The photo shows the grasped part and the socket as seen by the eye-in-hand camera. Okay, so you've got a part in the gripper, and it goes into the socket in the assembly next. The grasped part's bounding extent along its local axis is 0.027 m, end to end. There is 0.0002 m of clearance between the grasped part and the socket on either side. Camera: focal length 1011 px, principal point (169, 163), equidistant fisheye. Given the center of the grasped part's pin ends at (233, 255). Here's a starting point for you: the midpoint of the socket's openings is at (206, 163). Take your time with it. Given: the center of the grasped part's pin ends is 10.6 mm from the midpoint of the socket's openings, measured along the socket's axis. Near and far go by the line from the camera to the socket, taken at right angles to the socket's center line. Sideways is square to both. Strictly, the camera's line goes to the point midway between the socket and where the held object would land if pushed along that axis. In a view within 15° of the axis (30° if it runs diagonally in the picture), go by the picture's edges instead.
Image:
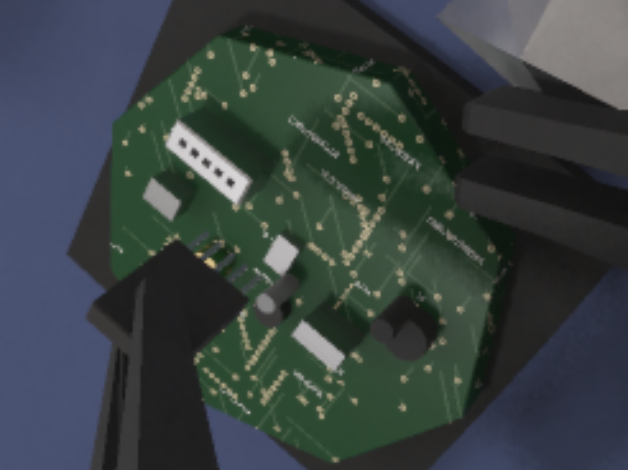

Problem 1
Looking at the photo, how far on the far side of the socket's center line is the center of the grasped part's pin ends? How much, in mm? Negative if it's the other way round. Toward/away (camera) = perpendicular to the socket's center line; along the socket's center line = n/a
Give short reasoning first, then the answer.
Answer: Tip at (233, 255), socket at (206, 163)
Gap along the axis ≈ 10.6 mm
Pushed straight in, it lands at (270, 228)
Its miss has a component of 18.8 px toward the camera
Scale that way ≈ 4.86 px/mm
Offset = 18.8 / 4.86 = 3.9 mm
Final answer: -3.9
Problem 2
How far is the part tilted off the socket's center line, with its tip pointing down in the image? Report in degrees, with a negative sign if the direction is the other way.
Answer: -3
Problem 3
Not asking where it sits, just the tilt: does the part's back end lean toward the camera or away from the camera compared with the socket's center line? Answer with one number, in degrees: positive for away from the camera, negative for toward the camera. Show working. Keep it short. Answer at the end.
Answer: If it were straight, the part would be seen about 43° from end-on
It's seen about 43° from end-on
Its back end leans 43 - 43 = 0°
Final answer: 0
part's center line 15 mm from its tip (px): (176, 303)
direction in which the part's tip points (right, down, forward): [0.56, -0.37, 0.74]
